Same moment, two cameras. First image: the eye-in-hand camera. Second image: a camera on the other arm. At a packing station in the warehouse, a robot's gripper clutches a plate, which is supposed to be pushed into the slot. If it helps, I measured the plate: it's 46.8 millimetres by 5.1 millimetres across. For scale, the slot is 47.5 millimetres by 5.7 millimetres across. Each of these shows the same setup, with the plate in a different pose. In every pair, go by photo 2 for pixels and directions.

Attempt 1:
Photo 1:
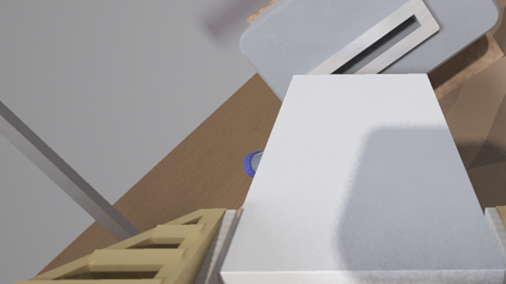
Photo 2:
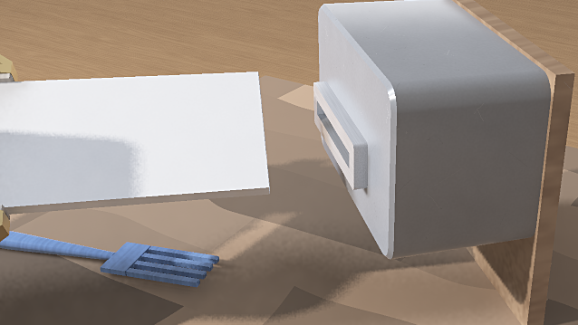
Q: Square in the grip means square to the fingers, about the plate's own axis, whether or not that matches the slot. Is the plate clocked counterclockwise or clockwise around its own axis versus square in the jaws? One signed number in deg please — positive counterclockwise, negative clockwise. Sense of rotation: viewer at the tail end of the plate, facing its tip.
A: 0

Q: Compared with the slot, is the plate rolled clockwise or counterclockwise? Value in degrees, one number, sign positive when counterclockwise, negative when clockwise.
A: -35

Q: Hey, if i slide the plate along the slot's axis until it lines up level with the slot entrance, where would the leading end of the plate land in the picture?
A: [327, 125]

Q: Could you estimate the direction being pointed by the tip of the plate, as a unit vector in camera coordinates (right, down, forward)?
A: [0.96, -0.08, 0.26]

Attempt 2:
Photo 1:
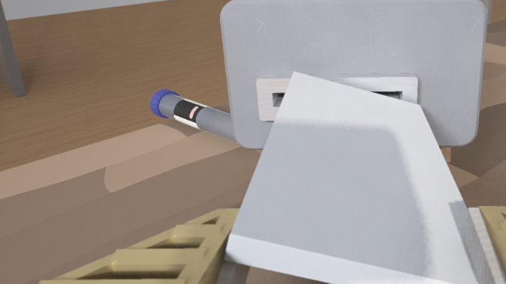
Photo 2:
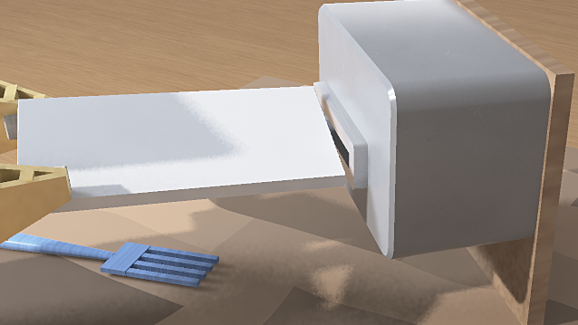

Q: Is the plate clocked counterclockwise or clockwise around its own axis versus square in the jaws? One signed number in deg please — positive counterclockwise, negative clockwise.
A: -17

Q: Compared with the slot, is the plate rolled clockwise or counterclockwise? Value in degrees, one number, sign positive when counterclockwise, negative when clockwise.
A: -17

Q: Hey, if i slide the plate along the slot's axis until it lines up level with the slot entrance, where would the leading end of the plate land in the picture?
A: [336, 132]

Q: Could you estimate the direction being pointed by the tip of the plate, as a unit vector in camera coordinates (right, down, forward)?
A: [0.92, -0.09, 0.38]

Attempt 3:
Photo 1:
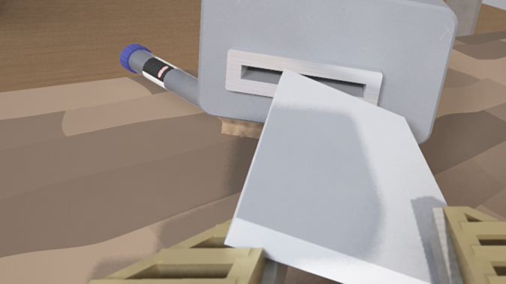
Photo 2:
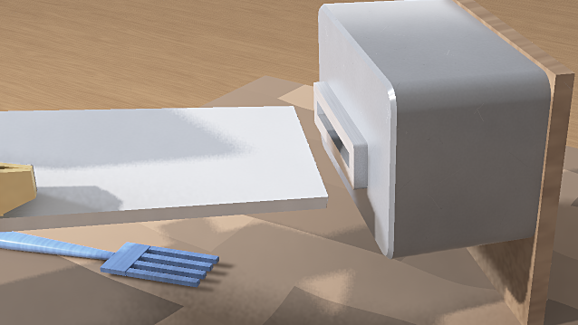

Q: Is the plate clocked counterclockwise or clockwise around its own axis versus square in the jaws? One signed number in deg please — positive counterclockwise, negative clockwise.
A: -25

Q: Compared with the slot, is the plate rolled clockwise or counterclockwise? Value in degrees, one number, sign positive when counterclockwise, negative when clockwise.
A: -15

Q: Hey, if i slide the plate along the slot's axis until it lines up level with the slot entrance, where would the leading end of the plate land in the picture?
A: [343, 151]

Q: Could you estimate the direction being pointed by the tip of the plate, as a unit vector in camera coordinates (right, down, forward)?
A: [0.90, -0.06, 0.44]
